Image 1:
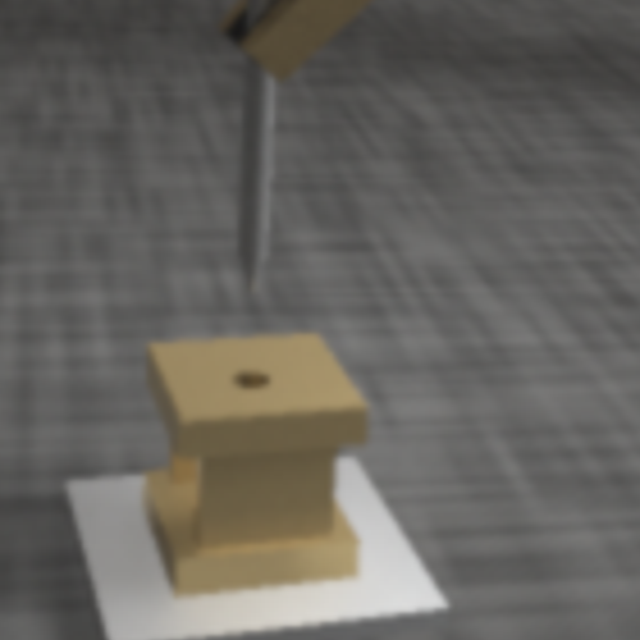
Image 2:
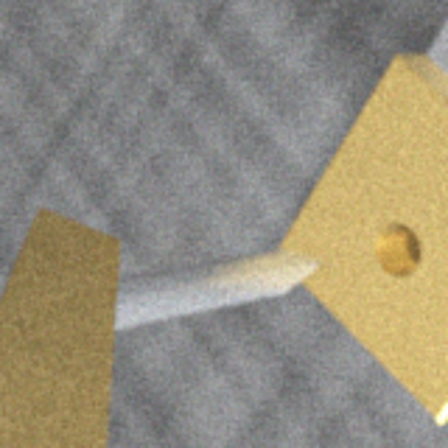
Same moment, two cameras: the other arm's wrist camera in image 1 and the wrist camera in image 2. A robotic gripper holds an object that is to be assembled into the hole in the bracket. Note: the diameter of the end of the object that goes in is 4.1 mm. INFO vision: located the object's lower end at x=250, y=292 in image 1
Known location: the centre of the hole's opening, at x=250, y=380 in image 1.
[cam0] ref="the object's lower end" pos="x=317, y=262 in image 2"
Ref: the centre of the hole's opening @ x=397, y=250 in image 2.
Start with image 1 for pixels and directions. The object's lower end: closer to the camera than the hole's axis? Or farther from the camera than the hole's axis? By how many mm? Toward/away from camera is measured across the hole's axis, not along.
0 mm

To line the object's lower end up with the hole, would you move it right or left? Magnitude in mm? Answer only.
0 mm

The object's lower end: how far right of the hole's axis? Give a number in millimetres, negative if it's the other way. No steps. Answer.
0

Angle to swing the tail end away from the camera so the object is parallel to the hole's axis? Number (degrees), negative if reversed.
-0.4
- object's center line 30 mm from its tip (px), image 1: x=259, y=77
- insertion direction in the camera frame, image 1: [-0.07, 0.95, 0.30]
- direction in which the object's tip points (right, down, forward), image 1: [-0.07, 0.95, 0.29]
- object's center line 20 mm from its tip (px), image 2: x=174, y=290
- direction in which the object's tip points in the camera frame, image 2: [0.60, -0.05, 0.80]
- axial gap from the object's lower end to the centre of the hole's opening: 13 mm
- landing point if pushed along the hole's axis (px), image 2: x=394, y=246
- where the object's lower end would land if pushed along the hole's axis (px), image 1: x=247, y=380
